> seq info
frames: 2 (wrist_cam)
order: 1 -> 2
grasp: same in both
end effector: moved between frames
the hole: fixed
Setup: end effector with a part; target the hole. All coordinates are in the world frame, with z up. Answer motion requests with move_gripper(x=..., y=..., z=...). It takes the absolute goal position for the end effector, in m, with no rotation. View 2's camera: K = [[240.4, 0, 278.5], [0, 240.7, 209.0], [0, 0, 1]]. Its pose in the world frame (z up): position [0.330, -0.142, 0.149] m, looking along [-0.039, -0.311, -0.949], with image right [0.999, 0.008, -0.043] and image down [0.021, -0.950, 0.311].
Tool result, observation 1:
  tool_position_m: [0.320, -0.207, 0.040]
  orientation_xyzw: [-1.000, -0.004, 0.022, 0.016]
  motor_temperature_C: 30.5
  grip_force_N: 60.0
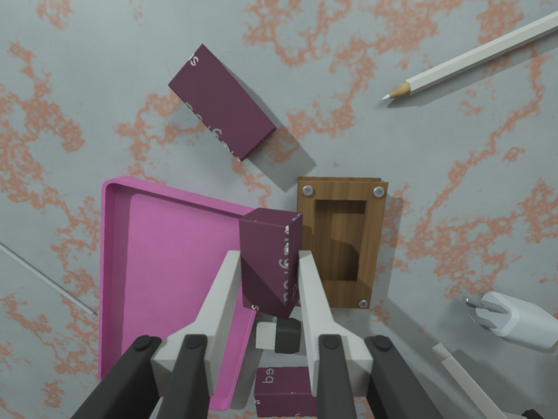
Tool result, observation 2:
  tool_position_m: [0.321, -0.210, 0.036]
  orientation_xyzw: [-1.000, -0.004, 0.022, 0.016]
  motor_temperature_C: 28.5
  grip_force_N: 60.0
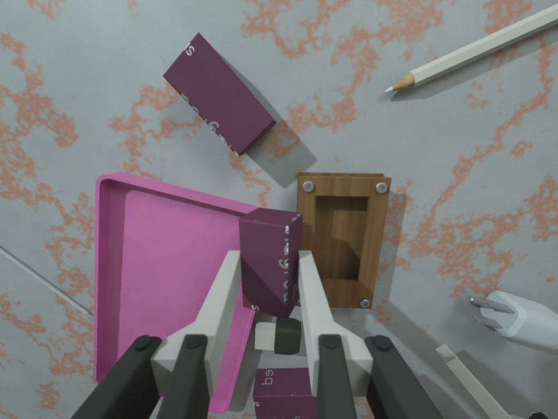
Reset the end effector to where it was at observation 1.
move_gripper(x=0.320, y=-0.207, z=0.040)

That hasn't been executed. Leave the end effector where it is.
move_gripper(x=0.321, y=-0.210, z=0.036)
